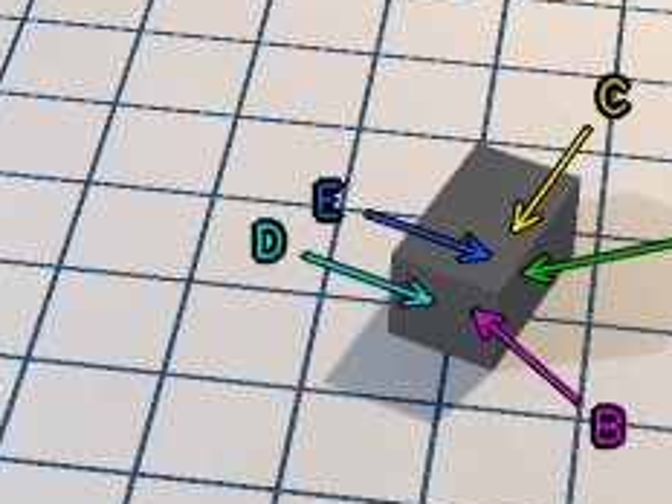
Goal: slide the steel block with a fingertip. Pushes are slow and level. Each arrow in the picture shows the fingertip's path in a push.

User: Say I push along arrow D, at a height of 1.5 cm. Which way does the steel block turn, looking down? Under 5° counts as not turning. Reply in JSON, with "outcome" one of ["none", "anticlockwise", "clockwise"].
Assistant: {"outcome": "anticlockwise"}
